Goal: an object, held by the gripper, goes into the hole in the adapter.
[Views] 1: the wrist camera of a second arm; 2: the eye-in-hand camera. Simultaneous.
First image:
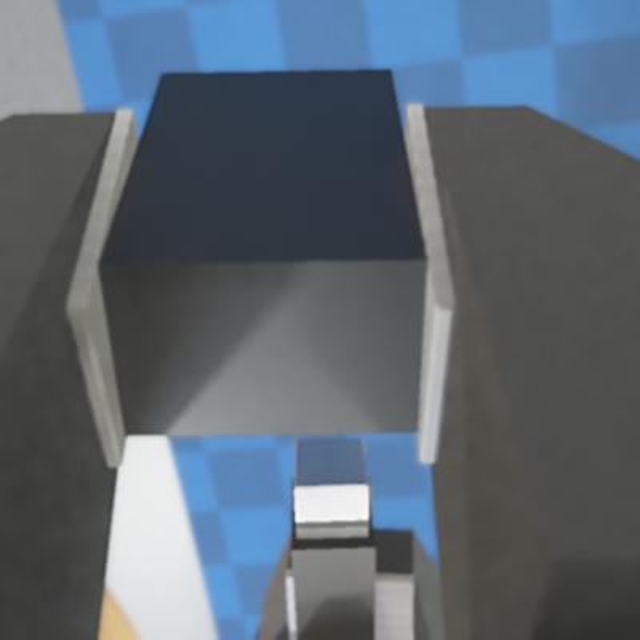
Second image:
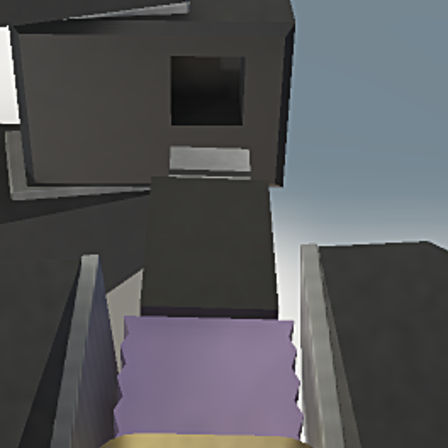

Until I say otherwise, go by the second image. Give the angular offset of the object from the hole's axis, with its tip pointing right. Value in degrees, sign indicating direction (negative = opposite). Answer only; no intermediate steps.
2
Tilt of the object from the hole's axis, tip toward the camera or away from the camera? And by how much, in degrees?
Away, 1 deg
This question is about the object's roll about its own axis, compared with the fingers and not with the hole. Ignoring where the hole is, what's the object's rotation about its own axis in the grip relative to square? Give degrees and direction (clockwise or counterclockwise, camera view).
5° clockwise
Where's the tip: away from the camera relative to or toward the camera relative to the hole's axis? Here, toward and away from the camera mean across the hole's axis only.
Toward
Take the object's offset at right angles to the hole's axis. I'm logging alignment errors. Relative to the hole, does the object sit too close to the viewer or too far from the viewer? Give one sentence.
It sits too close to the viewer.
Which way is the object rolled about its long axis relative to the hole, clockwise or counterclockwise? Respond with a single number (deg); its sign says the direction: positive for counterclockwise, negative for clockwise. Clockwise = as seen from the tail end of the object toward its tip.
-1
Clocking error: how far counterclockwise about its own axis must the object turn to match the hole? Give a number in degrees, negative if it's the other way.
1
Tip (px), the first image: (330, 461)
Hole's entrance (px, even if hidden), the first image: (309, 275)
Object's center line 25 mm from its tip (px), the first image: (334, 621)
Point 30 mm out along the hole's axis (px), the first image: (314, 503)
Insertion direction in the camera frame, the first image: [-0.02, -0.84, -0.54]
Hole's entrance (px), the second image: (207, 91)
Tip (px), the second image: (208, 180)
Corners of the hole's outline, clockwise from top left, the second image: (170, 56), (245, 56), (242, 125), (171, 125)
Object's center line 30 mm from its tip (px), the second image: (207, 378)
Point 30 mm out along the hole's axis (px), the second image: (218, 236)
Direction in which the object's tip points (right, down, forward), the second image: [-0.02, -0.66, 0.75]
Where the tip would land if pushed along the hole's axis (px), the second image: (201, 77)
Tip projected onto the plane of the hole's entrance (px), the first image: (328, 279)
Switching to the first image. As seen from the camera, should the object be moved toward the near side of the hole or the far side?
far
